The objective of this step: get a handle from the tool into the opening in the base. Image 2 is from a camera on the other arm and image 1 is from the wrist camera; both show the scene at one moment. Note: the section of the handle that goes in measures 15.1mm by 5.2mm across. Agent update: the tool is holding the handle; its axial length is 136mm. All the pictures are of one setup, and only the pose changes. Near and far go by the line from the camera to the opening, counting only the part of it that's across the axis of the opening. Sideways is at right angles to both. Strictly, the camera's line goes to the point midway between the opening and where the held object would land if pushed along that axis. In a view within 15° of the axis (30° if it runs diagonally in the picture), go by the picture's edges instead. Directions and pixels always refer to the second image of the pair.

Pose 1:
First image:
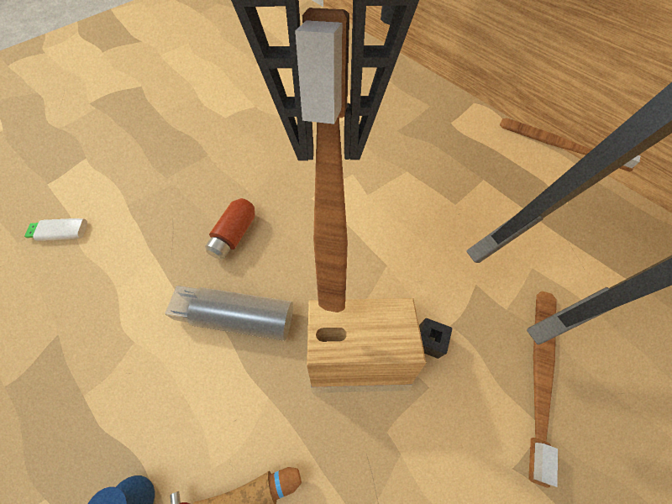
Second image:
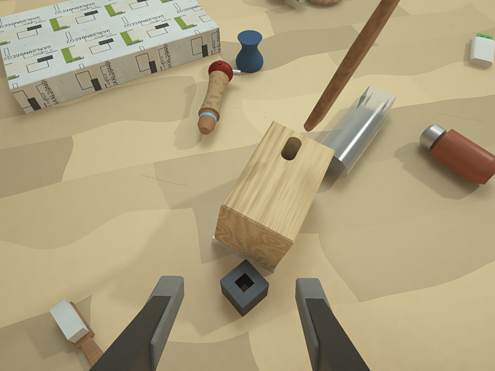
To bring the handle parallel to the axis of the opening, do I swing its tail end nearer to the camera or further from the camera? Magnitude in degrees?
further, 0.2°
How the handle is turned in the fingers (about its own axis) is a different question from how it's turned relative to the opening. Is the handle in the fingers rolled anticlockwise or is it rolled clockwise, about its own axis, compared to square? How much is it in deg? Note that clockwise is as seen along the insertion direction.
clockwise, 14.3°
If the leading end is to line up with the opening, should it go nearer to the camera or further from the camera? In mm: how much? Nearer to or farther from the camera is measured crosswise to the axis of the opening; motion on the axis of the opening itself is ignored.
further, 0.8 mm
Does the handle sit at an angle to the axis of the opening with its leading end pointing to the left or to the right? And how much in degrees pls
left, 4.5°
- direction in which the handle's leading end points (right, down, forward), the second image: [-0.23, 0.46, 0.86]

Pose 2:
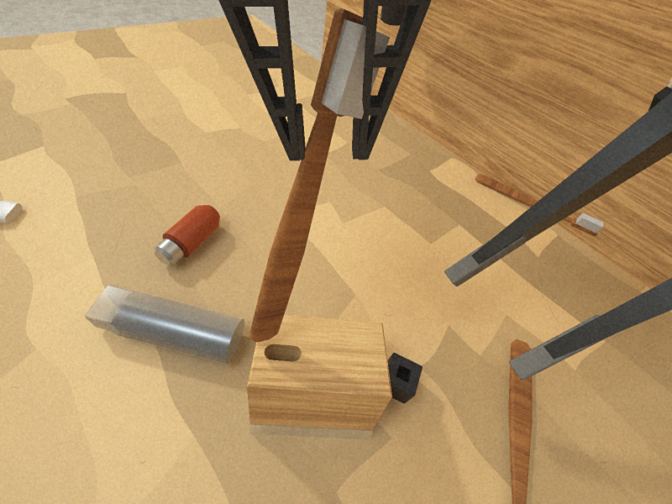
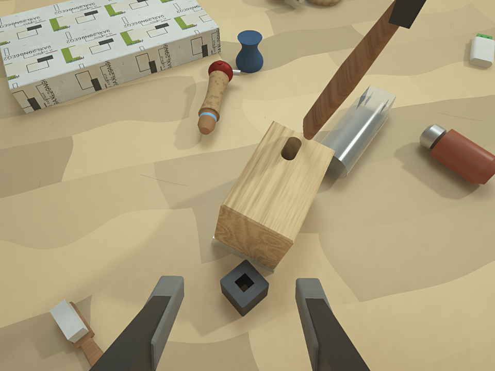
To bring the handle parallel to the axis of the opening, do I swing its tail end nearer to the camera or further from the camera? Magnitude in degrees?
further, 10.1°
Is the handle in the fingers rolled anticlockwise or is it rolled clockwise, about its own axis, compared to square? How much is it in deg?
anticlockwise, 30.3°
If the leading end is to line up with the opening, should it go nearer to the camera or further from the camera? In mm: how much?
nearer, 10.6 mm
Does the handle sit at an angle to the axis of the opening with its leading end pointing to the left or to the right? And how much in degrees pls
left, 6.6°
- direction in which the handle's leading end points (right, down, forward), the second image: [-0.19, 0.30, 0.93]

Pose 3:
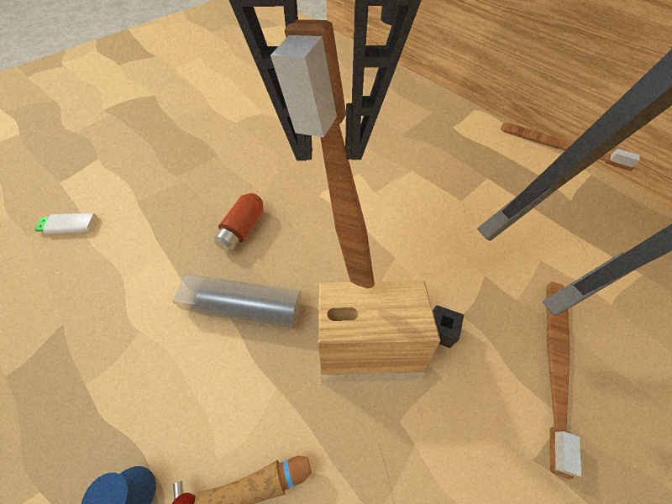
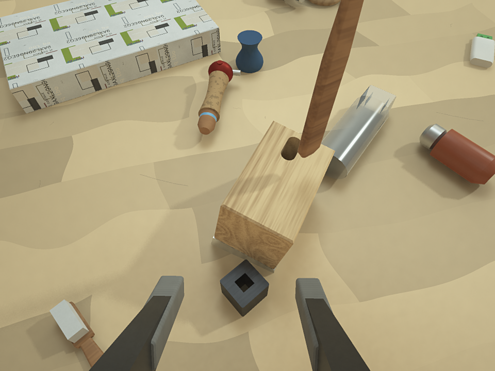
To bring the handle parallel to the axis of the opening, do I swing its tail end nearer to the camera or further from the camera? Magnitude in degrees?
nearer, 9.9°
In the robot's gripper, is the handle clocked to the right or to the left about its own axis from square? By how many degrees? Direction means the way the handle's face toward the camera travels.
left, 25.5°
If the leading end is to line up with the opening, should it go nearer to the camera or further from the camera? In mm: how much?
further, 12.0 mm
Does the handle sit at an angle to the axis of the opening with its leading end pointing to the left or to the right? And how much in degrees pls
right, 8.5°
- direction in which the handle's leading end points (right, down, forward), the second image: [-0.09, 0.67, 0.73]

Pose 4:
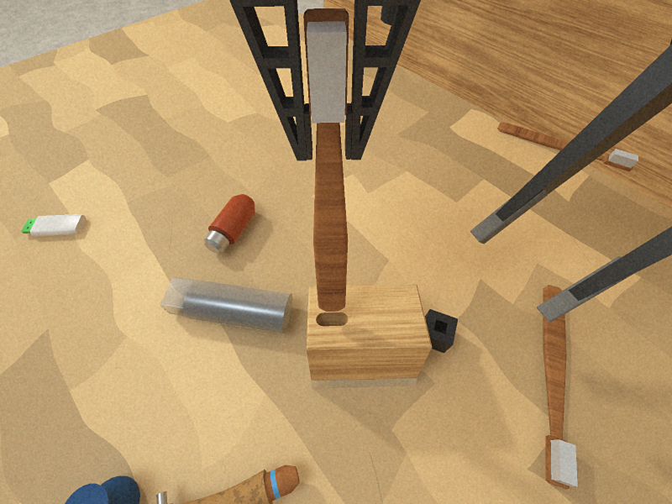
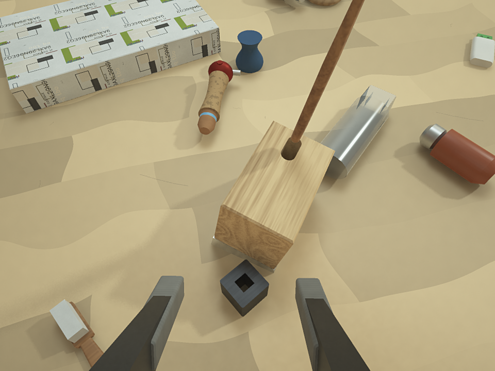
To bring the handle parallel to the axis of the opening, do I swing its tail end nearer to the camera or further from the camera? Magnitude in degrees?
0.0°
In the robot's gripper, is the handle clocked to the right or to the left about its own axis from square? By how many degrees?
0.0°
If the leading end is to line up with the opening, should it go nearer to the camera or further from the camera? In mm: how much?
0.0 mm
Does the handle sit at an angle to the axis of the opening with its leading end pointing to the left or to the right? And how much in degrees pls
0.0°
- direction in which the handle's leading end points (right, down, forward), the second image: [-0.16, 0.49, 0.86]

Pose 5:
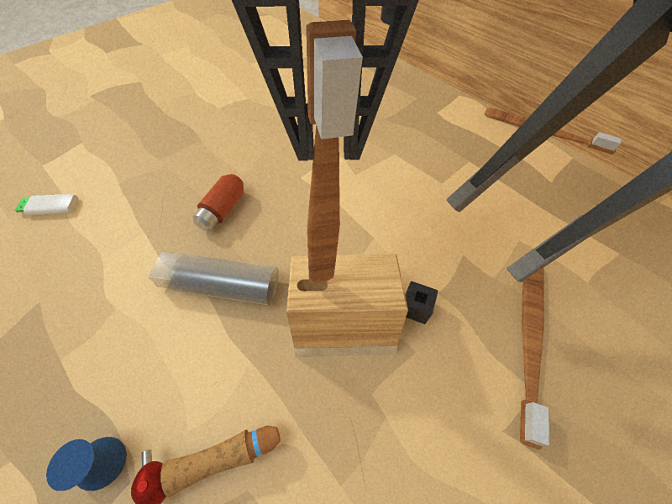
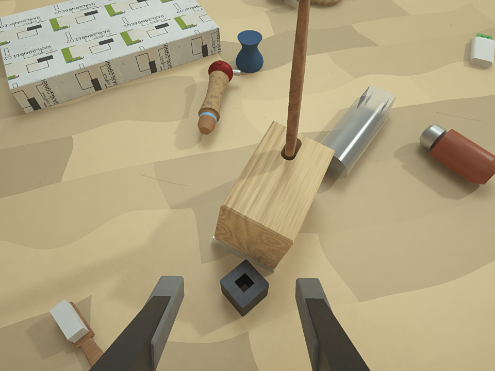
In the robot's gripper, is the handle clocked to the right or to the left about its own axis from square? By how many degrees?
right, 12.6°
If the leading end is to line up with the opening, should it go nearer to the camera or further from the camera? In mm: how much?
further, 5.6 mm
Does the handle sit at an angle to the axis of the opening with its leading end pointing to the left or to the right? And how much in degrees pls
right, 11.7°
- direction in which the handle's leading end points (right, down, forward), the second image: [0.04, 0.54, 0.84]
